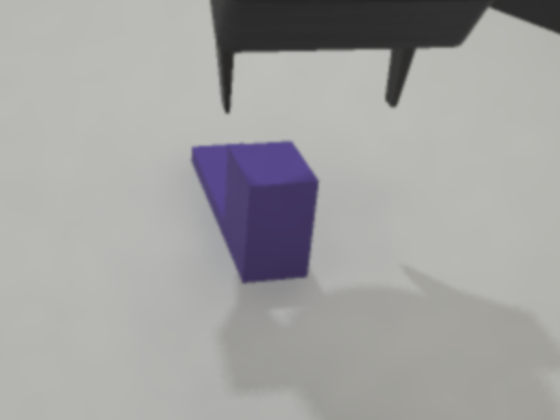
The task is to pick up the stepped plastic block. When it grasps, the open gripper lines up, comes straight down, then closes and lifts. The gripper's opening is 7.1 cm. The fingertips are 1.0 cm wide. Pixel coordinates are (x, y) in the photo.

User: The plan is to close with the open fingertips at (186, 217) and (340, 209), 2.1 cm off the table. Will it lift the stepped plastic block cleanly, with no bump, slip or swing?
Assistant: Yes.
